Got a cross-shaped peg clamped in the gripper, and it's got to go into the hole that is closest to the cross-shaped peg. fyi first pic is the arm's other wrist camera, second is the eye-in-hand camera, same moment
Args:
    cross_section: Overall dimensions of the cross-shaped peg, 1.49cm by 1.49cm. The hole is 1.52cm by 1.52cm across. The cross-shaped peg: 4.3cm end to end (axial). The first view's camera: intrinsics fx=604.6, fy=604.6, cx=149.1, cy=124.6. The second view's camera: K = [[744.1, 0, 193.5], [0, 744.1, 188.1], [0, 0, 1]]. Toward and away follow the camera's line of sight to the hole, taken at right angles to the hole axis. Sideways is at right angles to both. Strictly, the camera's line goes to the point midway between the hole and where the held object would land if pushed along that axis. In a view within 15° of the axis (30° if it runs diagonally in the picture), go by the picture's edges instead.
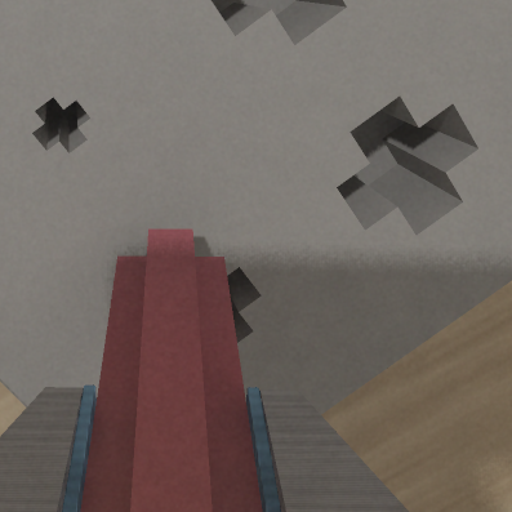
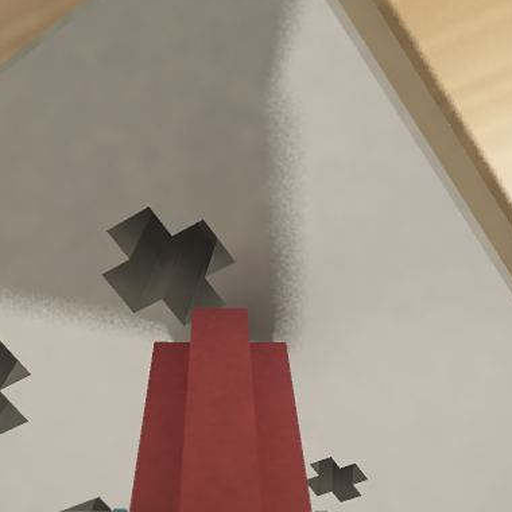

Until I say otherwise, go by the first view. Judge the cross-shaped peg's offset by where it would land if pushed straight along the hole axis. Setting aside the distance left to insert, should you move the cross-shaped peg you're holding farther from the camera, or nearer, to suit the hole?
Farther

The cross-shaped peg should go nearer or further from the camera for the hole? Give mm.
Further, 11.0 mm.

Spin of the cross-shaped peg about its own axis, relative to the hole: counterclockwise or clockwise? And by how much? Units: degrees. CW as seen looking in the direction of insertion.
35° clockwise

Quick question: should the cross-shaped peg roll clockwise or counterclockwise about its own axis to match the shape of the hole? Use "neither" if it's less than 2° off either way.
counterclockwise

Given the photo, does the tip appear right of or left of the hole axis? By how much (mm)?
3.6 mm left

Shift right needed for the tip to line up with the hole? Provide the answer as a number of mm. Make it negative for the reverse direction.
3.6

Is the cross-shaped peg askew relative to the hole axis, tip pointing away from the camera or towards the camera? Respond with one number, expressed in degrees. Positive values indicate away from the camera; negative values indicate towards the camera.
-3
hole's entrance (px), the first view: [210, 310]
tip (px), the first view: [170, 274]
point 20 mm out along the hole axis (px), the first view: [248, 397]
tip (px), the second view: [220, 365]
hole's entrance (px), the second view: [166, 268]
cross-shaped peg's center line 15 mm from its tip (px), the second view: [220, 455]
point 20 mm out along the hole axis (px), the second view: [118, 386]
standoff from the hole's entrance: 4.9 mm
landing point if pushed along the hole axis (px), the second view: [226, 338]
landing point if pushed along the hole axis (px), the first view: [165, 258]

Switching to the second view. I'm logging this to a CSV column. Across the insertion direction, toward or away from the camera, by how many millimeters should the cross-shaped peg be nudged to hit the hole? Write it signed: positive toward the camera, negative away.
7.0
